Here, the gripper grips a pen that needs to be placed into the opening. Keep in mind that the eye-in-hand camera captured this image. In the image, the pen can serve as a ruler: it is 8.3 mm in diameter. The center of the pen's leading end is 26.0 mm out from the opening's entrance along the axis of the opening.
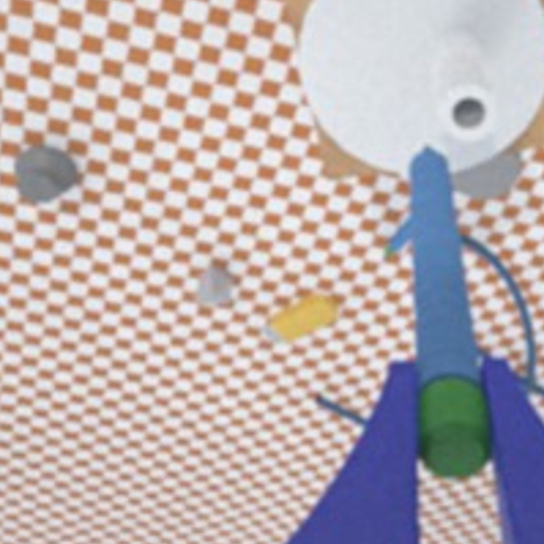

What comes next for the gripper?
Tilt the pen's rear end 4° away from the camera, pivoting on its leading end. Shift the pen 11 mm right and 6 mm away from the camera. Then push it straight in.
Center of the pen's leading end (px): (427, 145)
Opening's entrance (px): (469, 113)
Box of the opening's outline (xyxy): [452, 98, 486, 129]
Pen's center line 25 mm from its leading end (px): (431, 196)
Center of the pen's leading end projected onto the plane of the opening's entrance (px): (422, 100)
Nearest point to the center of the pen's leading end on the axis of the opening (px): (480, 160)
